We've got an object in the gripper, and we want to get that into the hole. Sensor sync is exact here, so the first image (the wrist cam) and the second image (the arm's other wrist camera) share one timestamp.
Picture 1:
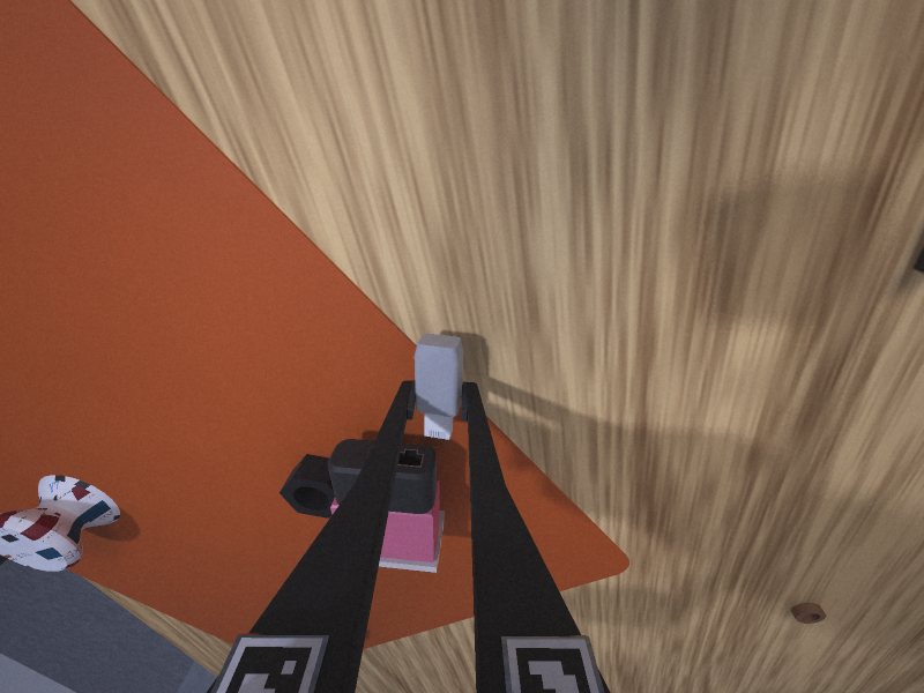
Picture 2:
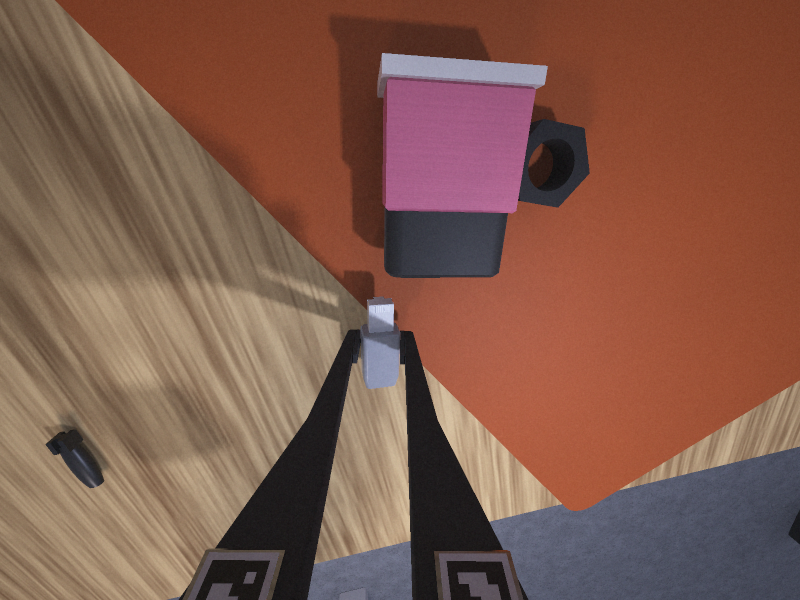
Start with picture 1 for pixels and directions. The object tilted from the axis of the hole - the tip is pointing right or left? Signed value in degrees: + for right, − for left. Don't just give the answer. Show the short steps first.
Tip at (438, 433)
30 mm back along its center line: (439, 377)
If it were straight, that would be at (438, 381)
The difference has a component of 0.9 px right
At about 2.39 px/mm, that's 0.9 / 2.39 = 0.4 mm
Its rear end leans asin(0.4 / 30) = 1° that way, so its tip points left
Final answer: -1
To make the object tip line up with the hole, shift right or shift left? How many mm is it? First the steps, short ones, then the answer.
Tip at (438, 433), hole at (408, 459)
Gap along the axis ≈ 15.1 mm
Pushed straight in, it lands at (438, 456)
Its miss has a component of 30.0 px right
Scale that way ≈ 2.1 px/mm
Offset = 30.0 / 2.1 = 14.3 mm
Final answer: 14.3 mm left
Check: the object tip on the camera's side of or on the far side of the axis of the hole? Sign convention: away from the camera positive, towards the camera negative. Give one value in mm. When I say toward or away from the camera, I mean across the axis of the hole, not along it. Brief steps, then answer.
Picture 1: tip at (438, 433), hole at (408, 459)
Picture 2: tip at (380, 301), hole at (412, 272)
Let g be the gap along the axis, d the offset away from picture 1's camera, and s the offset to the right in picture 1
s ≈ 14.3 mm
In picture 1 it looks 9.9 mm out along the axis: 0.67 g + 0.74 d - 0.04 s = 9.9
In picture 2 it looks 14.2 mm out along the axis: 0.96 g - 0.28 d - 0.01 s = 14.2
Solving: g = 15.1 mm, d = 0.5 mm
Final answer: 0.5
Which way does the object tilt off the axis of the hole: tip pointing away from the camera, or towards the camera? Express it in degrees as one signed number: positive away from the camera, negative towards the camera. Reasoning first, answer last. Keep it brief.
Tip at (438, 433)
30 mm back along its center line: (439, 377)
If it were straight, that would be at (438, 381)
The difference has a component of 3.6 px away from the camera
At about 1.41 px/mm, that's 3.6 / 1.41 = 2.6 mm
Its rear end leans asin(2.6 / 30) = 5° that way, so its tip points towards the camera
Final answer: -5
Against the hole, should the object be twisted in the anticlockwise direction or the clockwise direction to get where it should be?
anticlockwise
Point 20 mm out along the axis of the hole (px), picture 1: (406, 428)
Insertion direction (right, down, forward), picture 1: [-0.03, 0.84, 0.54]
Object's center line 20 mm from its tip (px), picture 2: (380, 337)
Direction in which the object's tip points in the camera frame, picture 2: [0.04, -0.89, -0.46]
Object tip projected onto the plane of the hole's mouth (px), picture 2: (380, 270)
